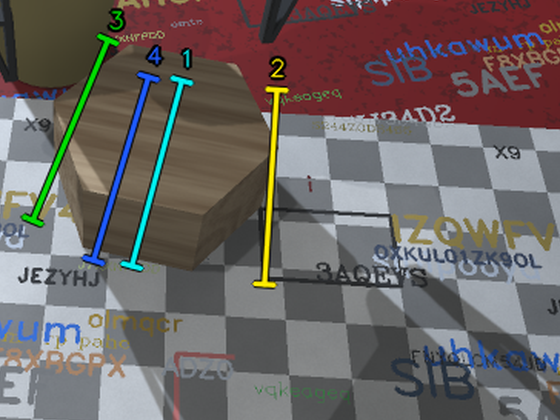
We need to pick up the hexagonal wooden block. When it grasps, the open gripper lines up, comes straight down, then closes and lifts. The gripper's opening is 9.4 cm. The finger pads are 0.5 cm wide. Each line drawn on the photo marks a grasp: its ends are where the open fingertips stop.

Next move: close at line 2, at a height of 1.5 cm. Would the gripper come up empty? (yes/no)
yes
